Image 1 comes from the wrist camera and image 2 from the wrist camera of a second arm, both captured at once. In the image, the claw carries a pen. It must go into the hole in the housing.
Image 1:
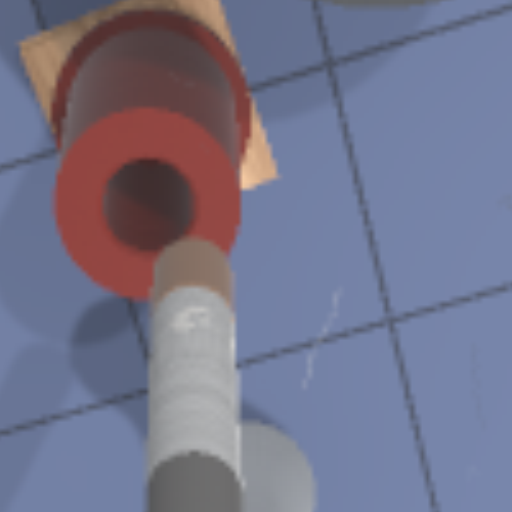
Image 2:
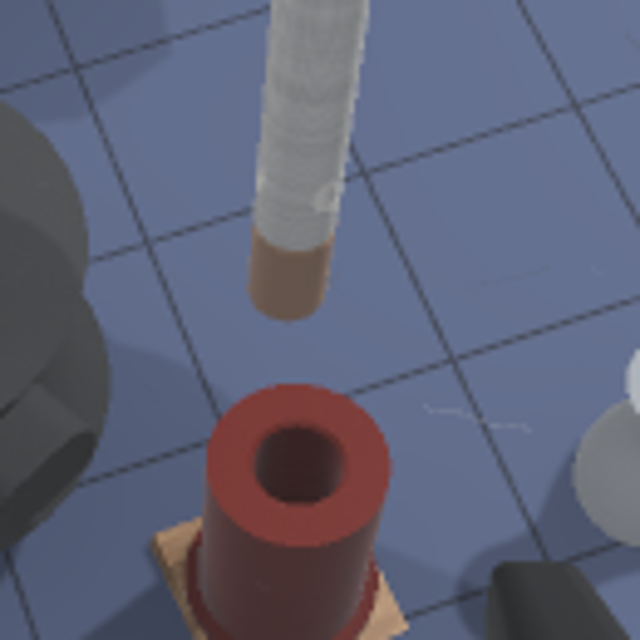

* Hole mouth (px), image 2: (298, 463)
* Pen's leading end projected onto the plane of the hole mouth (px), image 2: (270, 425)
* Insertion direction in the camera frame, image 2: [-0.03, 0.44, 0.90]
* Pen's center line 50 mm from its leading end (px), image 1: (193, 491)
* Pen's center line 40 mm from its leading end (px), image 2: (315, 48)
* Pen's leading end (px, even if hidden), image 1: (192, 274)
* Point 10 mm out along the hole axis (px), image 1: (146, 237)
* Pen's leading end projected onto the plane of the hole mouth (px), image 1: (192, 180)
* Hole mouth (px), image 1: (147, 207)
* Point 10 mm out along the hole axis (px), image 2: (304, 422)
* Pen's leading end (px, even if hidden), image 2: (286, 293)
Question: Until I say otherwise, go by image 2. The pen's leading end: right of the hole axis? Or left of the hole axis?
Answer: Left
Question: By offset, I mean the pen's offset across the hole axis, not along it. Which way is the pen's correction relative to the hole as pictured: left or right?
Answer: Right
